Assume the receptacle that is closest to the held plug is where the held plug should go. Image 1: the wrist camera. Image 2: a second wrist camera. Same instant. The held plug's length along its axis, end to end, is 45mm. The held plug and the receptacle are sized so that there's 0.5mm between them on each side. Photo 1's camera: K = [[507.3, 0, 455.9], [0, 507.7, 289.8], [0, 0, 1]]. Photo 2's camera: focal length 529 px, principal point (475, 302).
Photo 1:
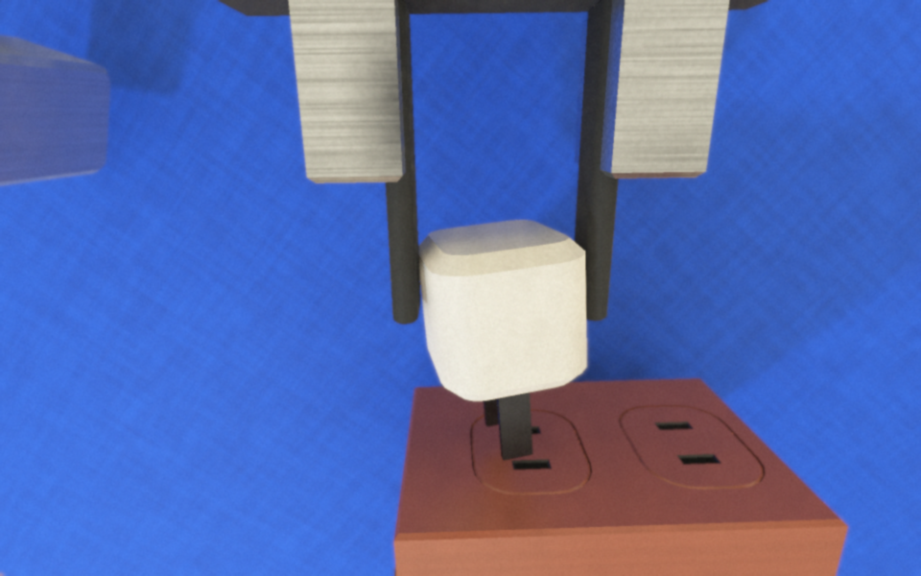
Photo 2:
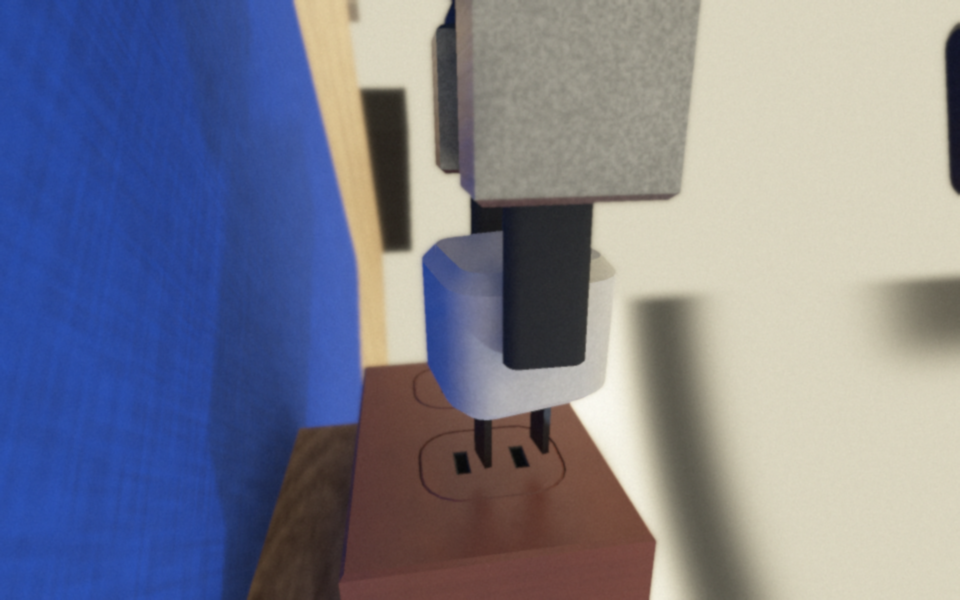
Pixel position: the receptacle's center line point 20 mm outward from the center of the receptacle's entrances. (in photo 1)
(528, 365)
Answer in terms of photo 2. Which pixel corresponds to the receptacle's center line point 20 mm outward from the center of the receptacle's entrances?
(489, 377)
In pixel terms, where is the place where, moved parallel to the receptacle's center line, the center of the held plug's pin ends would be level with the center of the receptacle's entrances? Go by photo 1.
(507, 457)
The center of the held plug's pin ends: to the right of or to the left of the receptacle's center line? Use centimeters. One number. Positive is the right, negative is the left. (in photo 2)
0.45
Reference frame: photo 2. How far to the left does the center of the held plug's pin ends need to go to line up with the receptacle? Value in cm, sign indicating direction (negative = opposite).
0.45
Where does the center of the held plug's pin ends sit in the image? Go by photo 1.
(507, 439)
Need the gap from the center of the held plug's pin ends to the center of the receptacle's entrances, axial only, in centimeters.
0.46 cm
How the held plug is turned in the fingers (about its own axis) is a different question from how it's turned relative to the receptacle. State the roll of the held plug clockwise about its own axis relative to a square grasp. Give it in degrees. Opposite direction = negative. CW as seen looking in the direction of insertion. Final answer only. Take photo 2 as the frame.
-11
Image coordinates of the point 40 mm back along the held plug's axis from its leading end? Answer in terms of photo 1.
(495, 259)
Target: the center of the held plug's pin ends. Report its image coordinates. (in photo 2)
(511, 452)
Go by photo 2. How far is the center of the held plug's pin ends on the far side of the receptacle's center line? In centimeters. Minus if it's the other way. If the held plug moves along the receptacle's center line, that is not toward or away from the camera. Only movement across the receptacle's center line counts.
-0.40
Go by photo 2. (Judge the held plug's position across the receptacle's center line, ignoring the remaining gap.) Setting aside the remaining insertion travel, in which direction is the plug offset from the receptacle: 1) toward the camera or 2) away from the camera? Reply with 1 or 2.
1
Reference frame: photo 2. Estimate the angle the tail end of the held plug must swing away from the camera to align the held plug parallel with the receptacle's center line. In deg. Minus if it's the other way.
4
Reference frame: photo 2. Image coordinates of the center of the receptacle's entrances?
(490, 459)
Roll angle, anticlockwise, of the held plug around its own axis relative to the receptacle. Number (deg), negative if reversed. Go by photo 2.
11
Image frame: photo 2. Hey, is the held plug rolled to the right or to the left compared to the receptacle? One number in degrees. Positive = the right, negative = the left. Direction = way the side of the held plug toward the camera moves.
11
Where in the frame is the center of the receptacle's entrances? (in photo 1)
(527, 446)
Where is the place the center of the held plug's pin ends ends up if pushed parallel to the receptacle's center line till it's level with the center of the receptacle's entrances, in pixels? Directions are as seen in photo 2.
(511, 471)
